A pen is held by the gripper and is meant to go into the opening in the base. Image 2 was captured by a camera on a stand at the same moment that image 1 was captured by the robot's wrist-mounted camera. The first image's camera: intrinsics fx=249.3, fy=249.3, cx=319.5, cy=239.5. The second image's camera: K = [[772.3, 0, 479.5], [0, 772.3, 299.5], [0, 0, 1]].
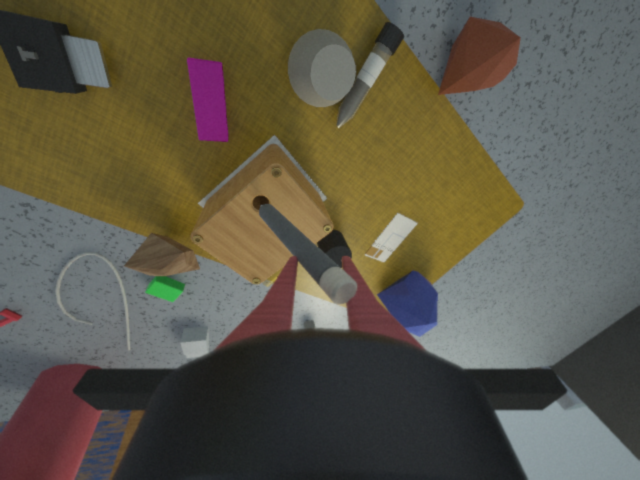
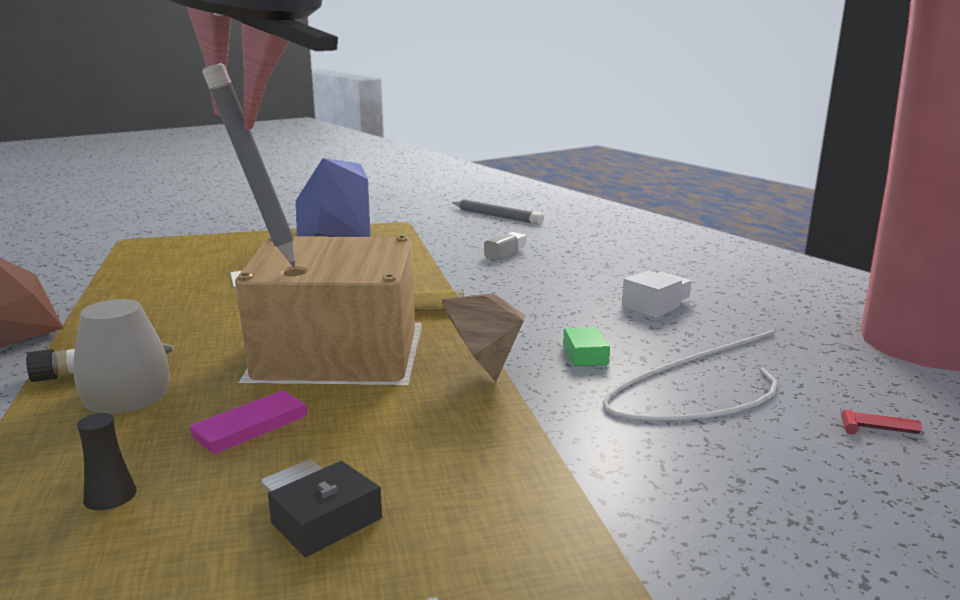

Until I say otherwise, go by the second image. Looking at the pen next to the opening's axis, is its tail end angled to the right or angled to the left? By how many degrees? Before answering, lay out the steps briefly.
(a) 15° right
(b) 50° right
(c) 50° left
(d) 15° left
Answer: Leading end at (294, 267)
50 mm back along its center line: (256, 173)
If it were straight, that would be at (283, 171)
The difference has a component of 28.0 px to the left
At about 2.12 px/mm, that's 28.0 / 2.12 = 13.2 mm
Its tail end leans asin(13.2 / 50) = 15° that way, so its leading end points to the right
=> d
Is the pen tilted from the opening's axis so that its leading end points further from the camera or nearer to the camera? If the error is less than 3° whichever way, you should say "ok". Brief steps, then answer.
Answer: If it were straight, the pen would be seen about 68° from end-on
It's seen about 79° from end-on
Its tail end leans 79 - 68 = 11° further from the camera, so its leading end points nearer to the camera
=> nearer
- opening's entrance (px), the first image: (261, 203)
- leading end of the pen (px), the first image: (261, 205)
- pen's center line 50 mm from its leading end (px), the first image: (288, 234)
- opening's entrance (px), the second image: (294, 271)
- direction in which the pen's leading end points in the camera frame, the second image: [0.30, 0.90, 0.31]
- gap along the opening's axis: 2.2 mm
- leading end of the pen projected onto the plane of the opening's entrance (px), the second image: (294, 271)
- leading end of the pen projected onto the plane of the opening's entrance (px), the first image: (261, 204)
